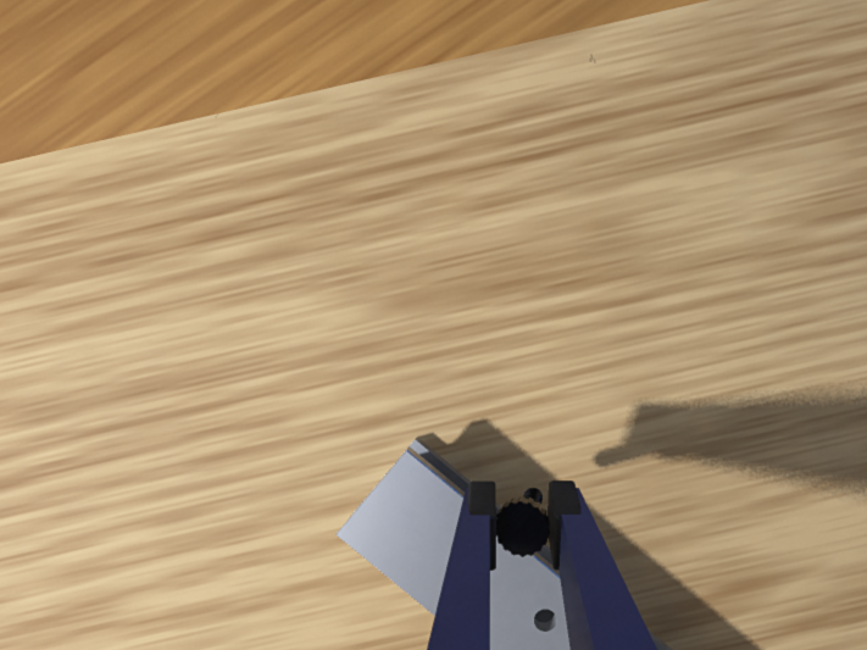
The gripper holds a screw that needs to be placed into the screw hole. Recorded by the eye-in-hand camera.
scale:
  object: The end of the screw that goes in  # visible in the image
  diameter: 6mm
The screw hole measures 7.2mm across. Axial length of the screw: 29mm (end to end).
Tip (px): (533, 496)
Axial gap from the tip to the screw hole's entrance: 0.6 mm
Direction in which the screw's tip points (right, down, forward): [0.18, -0.03, 0.98]

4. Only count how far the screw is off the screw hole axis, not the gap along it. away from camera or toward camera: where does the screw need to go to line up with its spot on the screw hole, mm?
away from camera, 39.1 mm

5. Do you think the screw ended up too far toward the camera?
Yes
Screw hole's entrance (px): (545, 620)
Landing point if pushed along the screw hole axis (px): (533, 495)
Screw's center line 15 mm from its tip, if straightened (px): (537, 511)

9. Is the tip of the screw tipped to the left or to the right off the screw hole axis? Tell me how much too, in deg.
10° right

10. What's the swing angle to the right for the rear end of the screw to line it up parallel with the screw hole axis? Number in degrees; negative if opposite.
10
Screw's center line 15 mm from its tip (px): (527, 511)
